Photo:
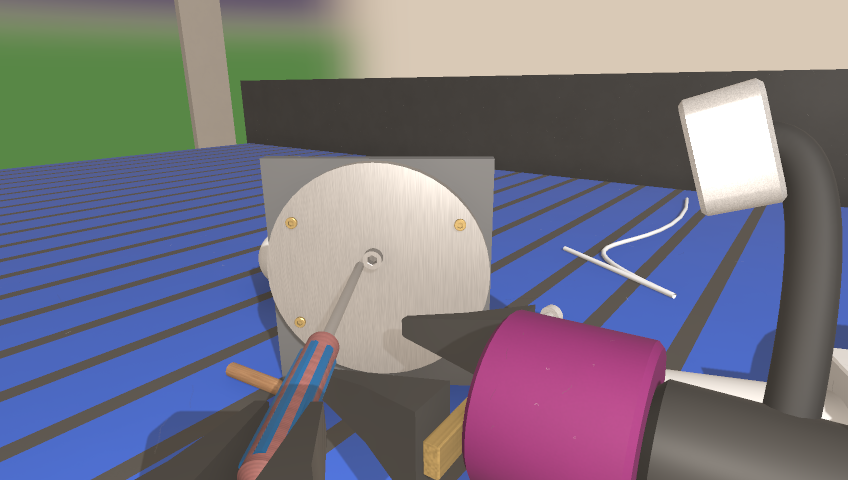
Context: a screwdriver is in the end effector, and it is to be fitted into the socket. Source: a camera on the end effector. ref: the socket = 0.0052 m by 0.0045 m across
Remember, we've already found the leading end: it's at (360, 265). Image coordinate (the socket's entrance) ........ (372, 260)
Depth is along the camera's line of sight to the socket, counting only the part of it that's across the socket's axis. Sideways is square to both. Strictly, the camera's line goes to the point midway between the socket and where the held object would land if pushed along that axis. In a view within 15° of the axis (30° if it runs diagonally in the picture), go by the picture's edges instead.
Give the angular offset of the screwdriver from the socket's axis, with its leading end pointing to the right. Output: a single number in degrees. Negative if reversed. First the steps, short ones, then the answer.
Leading end at (360, 265)
50 mm back along its center line: (340, 308)
If it were straight, that would be at (336, 308)
The difference has a component of 3.9 px to the right
At about 2.51 px/mm, that's 3.9 / 2.51 = 1.6 mm
Its rear end leans asin(1.6 / 50) = 2° that way, so its leading end points to the left
=> -2
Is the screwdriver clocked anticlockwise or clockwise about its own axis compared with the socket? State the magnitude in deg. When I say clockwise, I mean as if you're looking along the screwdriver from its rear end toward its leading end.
Can't tell exactly from this view: probably between 2 deg clockwise and 29 deg anticlockwise. A closer look or another angle would help.
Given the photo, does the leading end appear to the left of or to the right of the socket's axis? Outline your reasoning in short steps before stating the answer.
Leading end at (360, 265), socket at (372, 260)
Gap along the axis ≈ 12.6 mm
Pushed straight in, it lands at (364, 256)
Its miss has a component of 8.2 px to the left
Scale that way ≈ 1.93 px/mm
Offset = 8.2 / 1.93 = 4.2 mm
=> Left
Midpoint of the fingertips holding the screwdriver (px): (292, 414)
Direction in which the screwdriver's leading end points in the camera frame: [0.04, -0.30, 0.95]
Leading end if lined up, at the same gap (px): (367, 269)
